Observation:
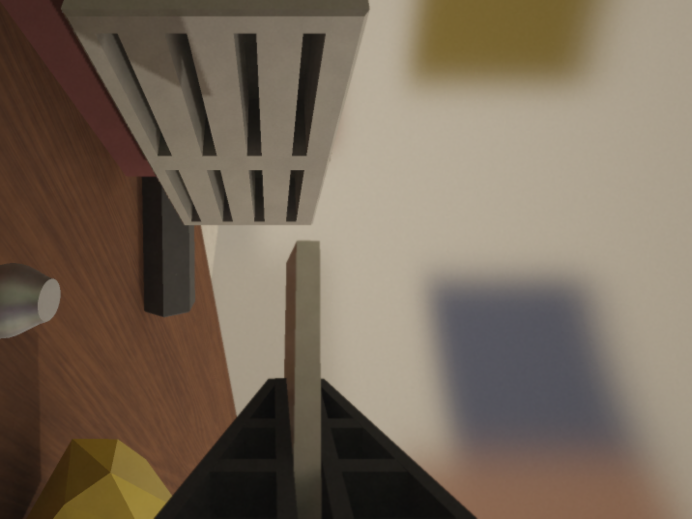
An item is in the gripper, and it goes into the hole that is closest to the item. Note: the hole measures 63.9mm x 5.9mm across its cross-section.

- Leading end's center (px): (298, 254)
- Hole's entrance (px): (305, 107)
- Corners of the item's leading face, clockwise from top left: (296, 239), (320, 240), (299, 262), (286, 261)
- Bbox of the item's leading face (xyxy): [286, 239, 320, 262]
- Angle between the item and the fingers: 73.3°
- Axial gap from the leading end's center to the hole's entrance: 49.1 mm
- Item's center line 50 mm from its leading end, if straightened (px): (305, 483)
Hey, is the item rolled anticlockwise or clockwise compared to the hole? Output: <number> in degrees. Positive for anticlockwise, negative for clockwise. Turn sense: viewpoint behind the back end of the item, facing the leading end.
0.0
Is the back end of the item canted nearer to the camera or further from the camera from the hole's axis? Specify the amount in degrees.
Further, 10.6°
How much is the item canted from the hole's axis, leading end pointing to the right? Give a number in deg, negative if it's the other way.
2.7
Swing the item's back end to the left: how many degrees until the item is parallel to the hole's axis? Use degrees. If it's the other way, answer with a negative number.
-2.7
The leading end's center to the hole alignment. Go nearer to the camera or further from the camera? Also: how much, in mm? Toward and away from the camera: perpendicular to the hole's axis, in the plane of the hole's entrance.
Further, 0.4 mm
